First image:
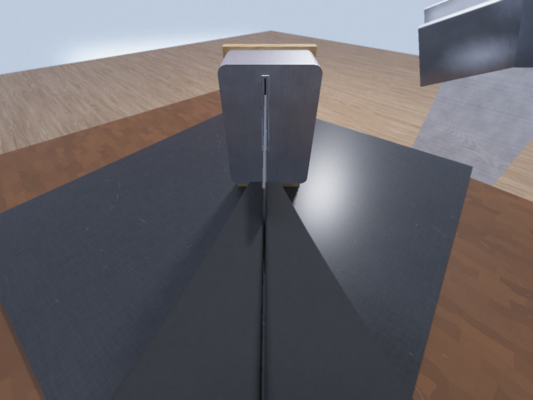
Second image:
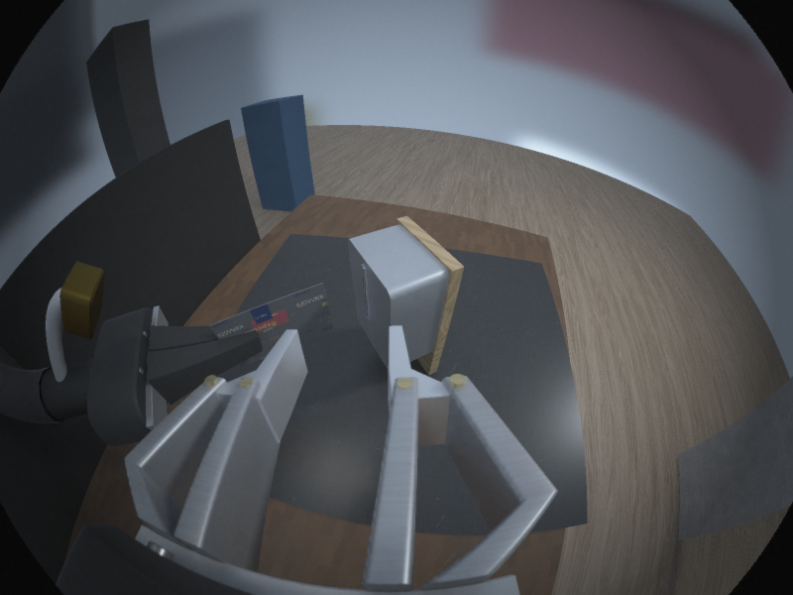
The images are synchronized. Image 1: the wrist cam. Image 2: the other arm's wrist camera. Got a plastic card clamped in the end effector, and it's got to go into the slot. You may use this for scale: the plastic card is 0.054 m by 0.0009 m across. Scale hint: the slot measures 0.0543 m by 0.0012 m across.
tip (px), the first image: (265, 136)
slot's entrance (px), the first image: (265, 117)
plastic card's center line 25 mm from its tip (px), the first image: (265, 156)
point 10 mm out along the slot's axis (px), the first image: (265, 123)
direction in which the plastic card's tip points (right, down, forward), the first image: [0.00, -0.68, 0.73]
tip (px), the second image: (329, 308)
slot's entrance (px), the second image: (364, 295)
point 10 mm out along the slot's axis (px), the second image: (353, 299)
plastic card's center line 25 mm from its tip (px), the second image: (298, 320)
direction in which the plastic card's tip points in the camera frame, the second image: [0.87, -0.34, 0.35]
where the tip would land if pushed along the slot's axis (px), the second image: (364, 295)
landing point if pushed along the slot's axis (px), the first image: (265, 117)
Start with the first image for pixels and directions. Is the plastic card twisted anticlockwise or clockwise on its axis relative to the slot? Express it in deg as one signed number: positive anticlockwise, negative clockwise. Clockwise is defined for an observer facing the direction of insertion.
0
